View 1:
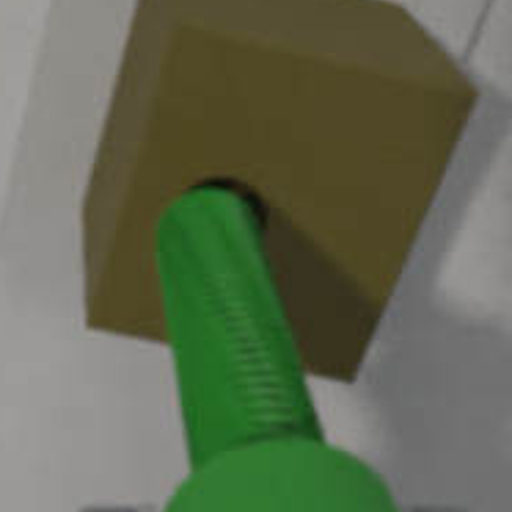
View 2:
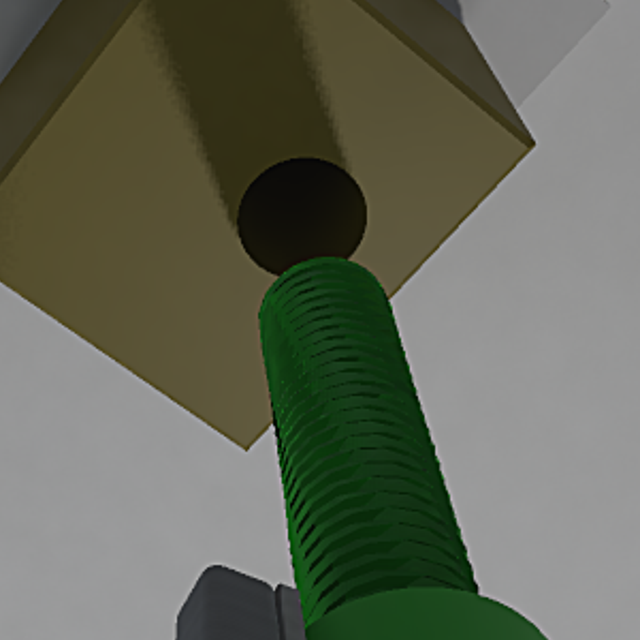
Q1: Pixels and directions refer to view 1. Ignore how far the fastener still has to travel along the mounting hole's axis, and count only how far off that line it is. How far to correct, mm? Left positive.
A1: -1.9 mm
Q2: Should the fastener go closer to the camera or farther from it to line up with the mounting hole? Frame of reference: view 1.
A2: Farther
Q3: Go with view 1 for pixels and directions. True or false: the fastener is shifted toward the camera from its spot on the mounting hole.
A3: True
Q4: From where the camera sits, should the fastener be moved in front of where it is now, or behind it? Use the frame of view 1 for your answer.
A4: behind
